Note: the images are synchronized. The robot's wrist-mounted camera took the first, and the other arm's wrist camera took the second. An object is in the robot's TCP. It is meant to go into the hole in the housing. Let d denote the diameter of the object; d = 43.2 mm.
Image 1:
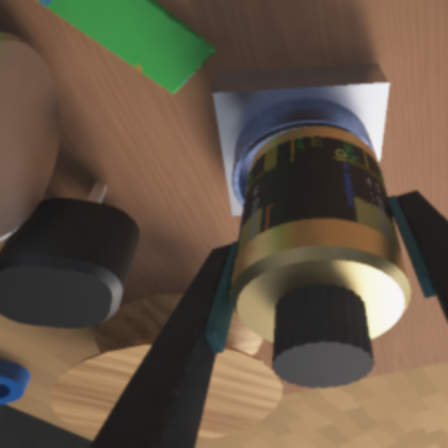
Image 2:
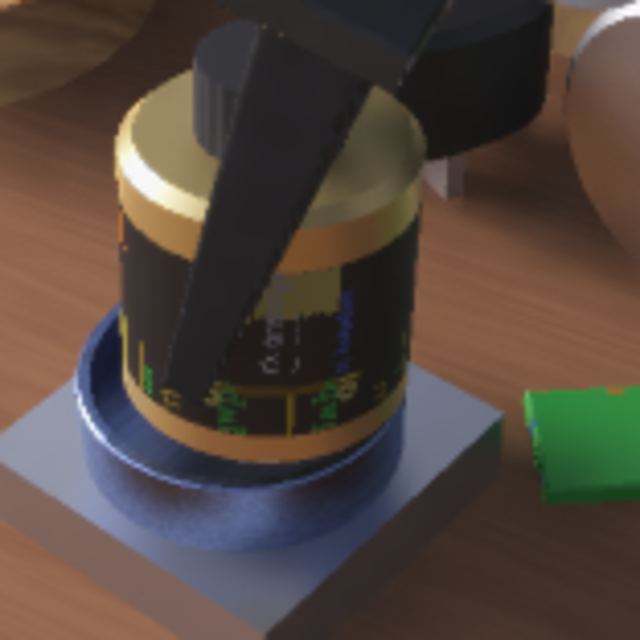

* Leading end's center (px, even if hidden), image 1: [314, 174]
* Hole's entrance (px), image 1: [307, 181]
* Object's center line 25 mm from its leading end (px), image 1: [317, 238]
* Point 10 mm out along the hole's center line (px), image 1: [310, 203]
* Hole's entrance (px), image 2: [240, 369]
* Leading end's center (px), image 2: [264, 377]
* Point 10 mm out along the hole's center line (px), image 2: [238, 322]
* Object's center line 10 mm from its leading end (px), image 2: [266, 326]
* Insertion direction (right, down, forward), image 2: [0.06, 0.74, 0.68]
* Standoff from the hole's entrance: 4.0 mm
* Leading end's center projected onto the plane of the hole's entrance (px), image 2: [265, 396]
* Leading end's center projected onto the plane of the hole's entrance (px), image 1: [313, 165]
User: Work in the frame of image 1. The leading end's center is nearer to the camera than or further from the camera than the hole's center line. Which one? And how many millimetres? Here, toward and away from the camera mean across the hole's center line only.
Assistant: 6.7 mm nearer
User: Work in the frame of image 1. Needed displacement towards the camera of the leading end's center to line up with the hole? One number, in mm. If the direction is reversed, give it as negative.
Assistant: -6.7
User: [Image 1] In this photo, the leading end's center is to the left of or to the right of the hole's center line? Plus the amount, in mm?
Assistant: 2.9 mm right
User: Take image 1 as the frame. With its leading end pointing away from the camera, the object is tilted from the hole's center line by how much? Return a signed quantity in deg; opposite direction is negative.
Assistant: -0.8
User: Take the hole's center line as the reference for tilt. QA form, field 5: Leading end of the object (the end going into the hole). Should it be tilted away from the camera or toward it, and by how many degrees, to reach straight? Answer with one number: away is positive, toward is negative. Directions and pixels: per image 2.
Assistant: 4.4°
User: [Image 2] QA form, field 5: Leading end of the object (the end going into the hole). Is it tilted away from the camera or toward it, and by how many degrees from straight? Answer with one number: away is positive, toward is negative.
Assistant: -4.4°
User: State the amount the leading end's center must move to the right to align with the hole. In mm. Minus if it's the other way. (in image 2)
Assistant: -3.8
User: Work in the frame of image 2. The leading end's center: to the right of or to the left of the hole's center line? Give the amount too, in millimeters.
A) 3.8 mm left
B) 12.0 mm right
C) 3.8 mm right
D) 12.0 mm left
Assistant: C
